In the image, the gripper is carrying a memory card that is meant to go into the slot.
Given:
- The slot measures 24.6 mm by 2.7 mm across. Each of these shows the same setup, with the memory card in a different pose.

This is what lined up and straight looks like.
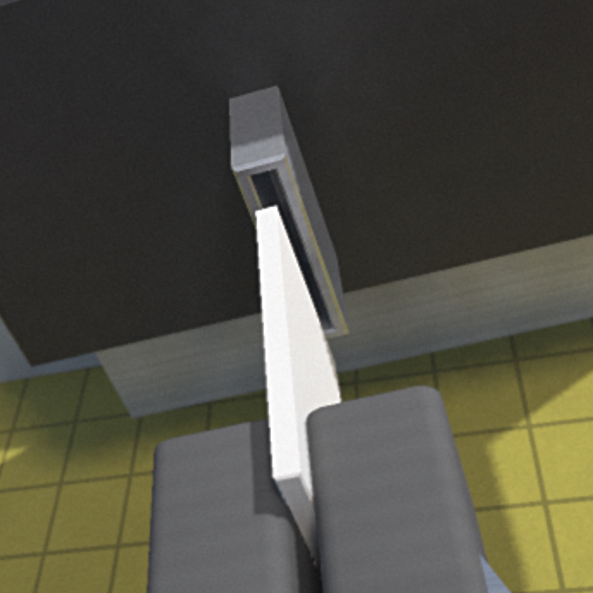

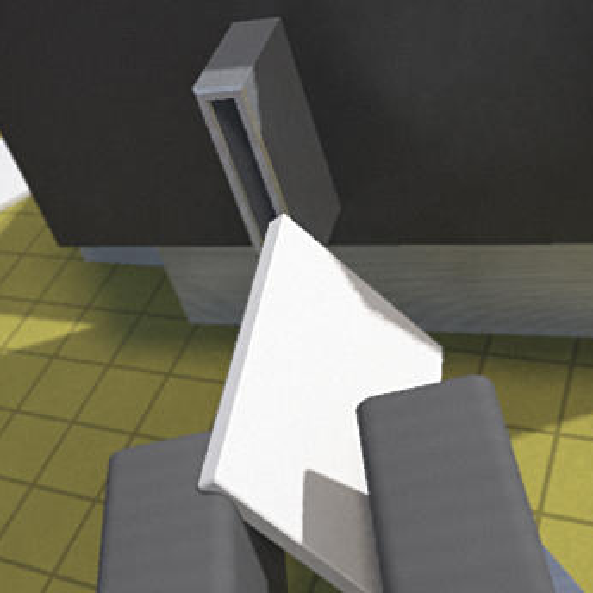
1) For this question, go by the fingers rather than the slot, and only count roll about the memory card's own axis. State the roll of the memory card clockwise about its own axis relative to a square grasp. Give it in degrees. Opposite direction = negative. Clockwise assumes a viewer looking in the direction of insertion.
-30
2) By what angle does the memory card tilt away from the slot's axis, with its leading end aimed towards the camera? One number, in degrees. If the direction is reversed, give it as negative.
-3
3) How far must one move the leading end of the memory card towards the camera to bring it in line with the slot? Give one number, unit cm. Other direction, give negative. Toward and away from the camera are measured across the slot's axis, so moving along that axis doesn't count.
0.23
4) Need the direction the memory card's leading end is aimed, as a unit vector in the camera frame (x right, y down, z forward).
[0.24, -0.60, 0.77]

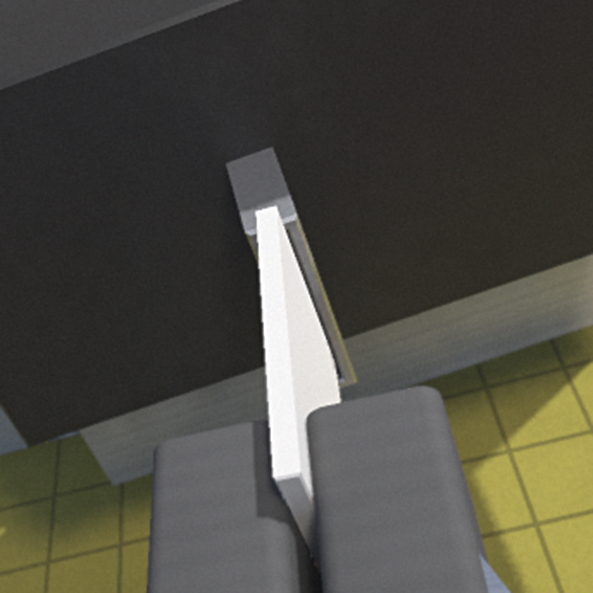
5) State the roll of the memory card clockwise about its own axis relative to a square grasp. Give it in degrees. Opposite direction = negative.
0
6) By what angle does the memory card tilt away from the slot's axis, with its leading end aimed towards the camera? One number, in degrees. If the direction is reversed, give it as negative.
0
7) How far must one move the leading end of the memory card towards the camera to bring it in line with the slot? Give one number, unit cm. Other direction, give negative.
-0.72
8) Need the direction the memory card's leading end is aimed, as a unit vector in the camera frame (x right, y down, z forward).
[0.01, -0.57, 0.82]

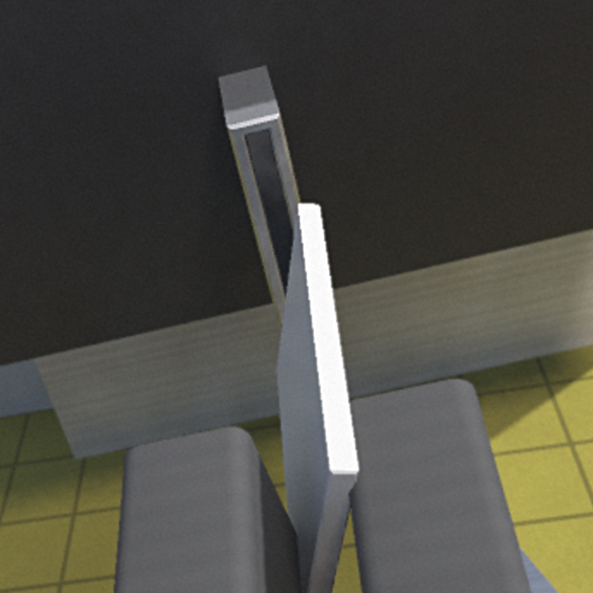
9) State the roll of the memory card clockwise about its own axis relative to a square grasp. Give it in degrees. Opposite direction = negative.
21
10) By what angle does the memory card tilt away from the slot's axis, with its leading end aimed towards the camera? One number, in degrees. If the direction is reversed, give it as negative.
7
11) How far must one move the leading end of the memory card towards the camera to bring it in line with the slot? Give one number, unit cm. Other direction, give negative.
0.28
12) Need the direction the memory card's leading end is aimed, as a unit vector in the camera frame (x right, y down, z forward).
[0.01, -0.57, 0.82]

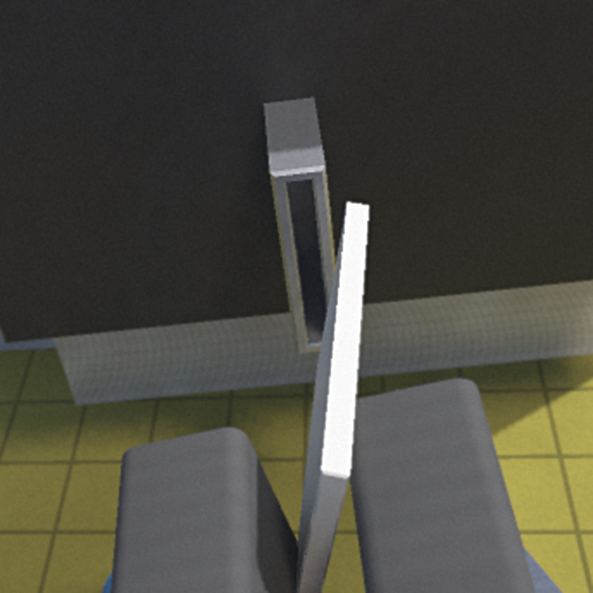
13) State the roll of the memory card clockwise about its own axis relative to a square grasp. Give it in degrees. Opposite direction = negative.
22
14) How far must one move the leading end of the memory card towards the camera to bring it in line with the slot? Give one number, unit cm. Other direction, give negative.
-0.21
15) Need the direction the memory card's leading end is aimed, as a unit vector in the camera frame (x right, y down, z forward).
[0.19, -0.58, 0.79]

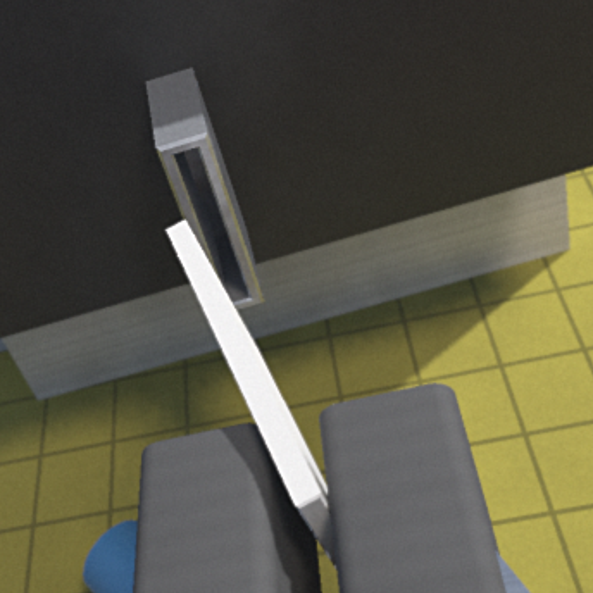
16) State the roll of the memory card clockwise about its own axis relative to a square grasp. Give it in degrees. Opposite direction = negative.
-1
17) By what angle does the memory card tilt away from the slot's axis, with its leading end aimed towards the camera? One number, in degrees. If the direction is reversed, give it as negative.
4
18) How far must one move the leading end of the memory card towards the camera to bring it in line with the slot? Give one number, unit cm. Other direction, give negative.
-0.23
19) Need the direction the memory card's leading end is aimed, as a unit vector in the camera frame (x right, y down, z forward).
[-0.32, -0.58, 0.75]

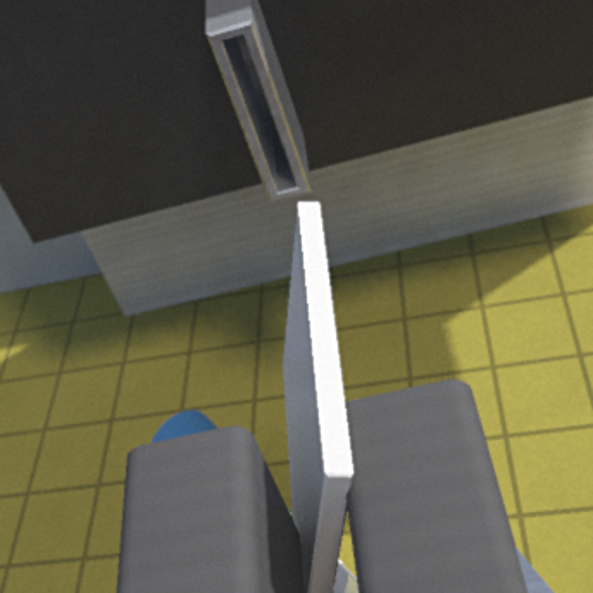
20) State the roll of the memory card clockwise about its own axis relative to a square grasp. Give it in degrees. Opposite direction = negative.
19
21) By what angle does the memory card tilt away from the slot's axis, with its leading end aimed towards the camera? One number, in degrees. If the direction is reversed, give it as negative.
1
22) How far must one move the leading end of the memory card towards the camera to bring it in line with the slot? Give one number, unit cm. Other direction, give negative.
0.34
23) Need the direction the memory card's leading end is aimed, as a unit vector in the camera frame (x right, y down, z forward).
[0.02, -0.59, 0.81]

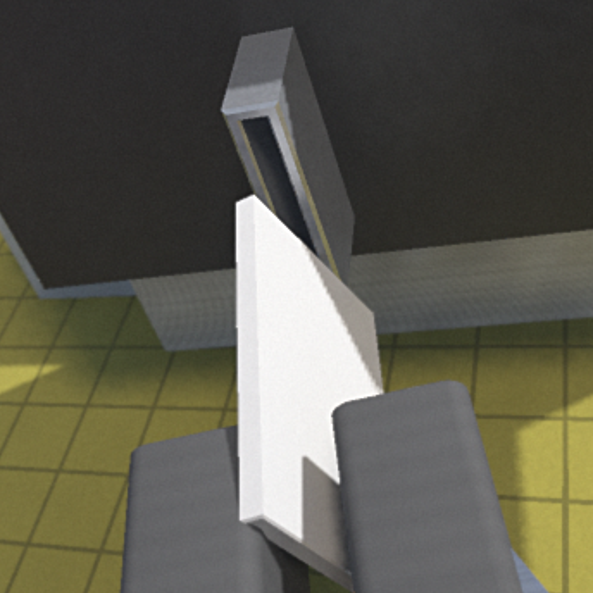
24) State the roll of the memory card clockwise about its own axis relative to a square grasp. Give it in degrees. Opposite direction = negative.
-17
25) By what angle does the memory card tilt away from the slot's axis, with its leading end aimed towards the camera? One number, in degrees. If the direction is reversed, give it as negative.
7
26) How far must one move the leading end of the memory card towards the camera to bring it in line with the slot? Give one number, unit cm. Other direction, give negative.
0.33
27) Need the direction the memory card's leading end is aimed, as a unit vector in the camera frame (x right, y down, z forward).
[0.02, -0.72, 0.70]
